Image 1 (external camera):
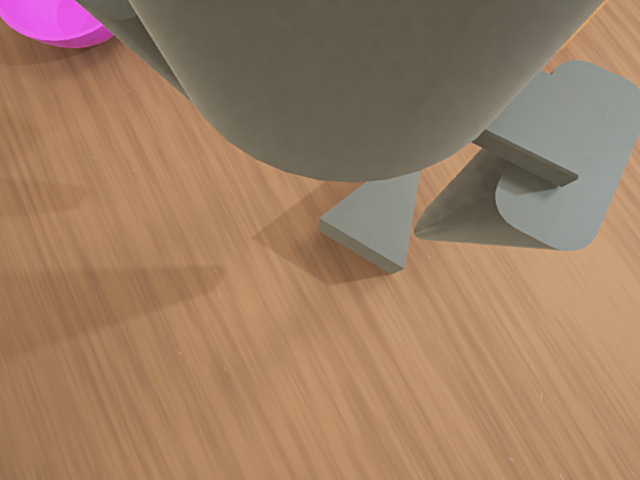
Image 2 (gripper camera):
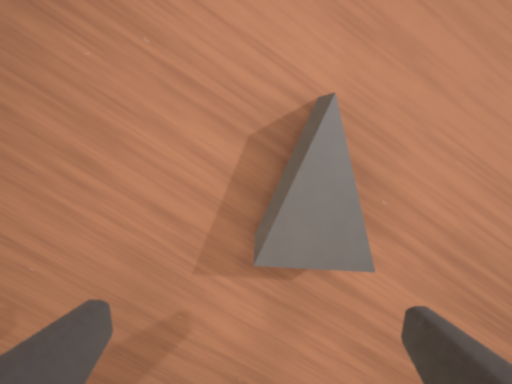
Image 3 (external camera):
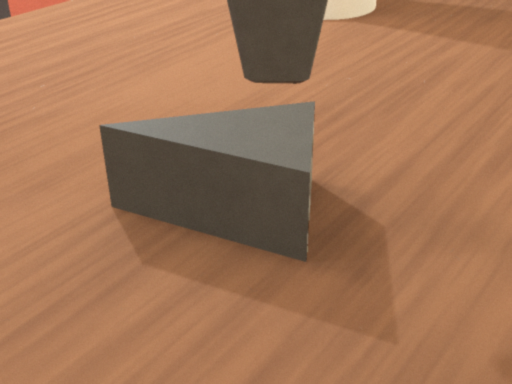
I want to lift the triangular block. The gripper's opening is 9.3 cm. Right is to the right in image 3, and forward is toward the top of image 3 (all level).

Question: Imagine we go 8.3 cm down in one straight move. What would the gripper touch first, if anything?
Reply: The triangular block
